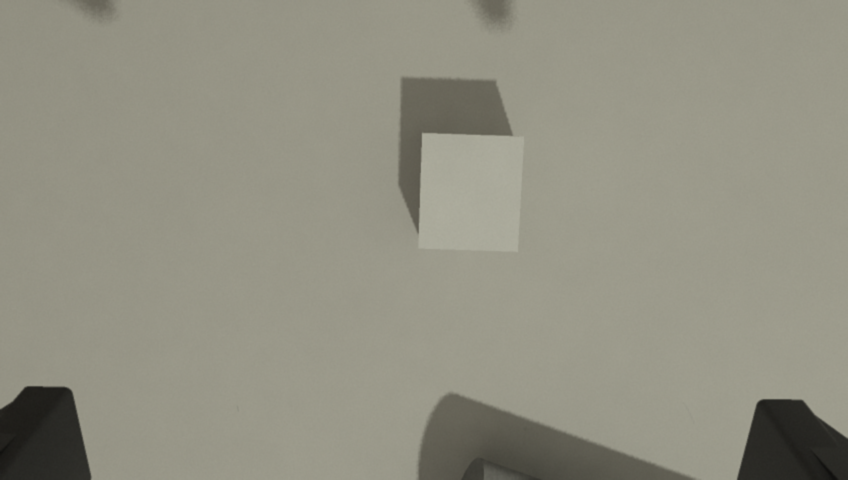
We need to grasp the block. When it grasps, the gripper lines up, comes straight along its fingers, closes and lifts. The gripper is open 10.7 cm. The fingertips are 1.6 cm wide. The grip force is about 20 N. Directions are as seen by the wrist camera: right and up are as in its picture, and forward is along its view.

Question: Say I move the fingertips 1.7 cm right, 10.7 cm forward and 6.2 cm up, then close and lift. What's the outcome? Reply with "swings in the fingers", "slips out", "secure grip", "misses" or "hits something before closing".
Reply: secure grip
